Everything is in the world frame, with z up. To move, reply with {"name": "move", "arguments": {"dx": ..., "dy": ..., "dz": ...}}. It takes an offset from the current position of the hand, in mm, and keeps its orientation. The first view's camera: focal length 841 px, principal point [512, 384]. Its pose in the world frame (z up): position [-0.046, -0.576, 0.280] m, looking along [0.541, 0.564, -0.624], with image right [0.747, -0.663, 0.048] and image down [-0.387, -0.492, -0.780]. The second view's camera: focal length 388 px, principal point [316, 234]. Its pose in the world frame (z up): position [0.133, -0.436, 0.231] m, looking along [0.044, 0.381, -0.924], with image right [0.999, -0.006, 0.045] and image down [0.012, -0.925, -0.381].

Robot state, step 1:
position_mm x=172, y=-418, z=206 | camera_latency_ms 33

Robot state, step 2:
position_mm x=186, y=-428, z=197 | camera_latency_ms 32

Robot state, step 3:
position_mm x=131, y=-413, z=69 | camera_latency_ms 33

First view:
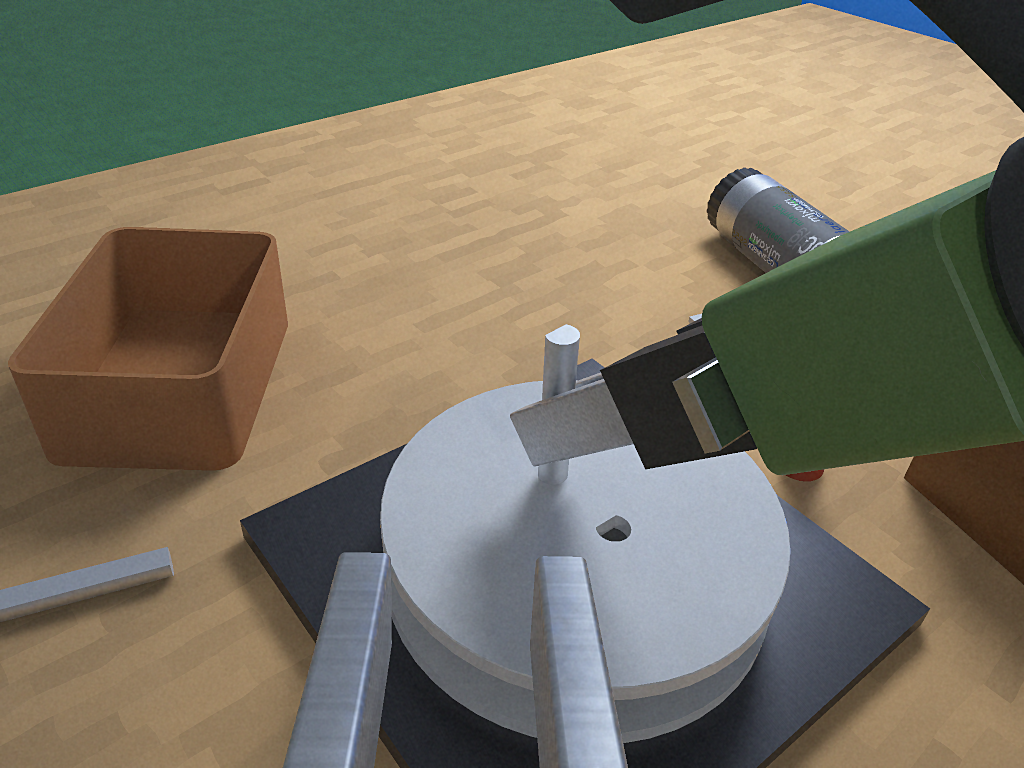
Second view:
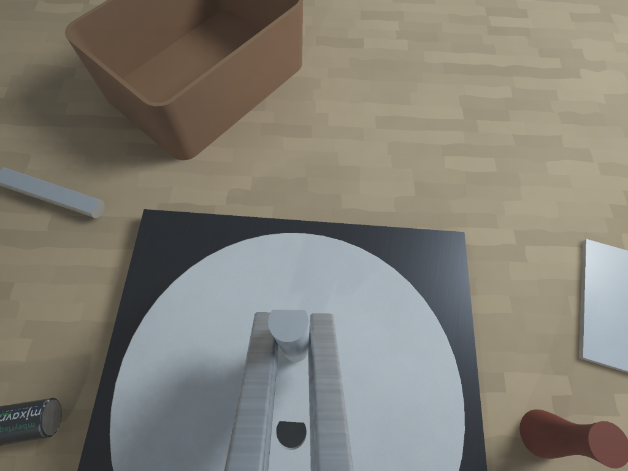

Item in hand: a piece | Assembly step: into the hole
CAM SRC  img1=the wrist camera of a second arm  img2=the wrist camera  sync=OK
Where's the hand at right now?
x=131, y=-413, z=69
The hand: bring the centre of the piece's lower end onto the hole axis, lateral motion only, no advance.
{"name": "move", "arguments": {"dx": -2, "dy": -34, "dz": 0}}
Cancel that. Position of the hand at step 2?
x=186, y=-428, z=197
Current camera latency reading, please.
33 ms
